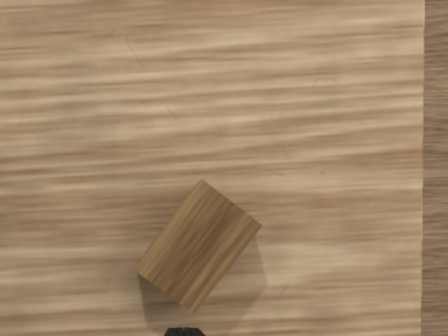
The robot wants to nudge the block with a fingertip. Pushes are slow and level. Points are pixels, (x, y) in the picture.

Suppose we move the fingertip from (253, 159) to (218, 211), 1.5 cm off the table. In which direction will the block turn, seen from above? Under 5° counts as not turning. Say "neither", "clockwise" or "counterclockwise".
neither
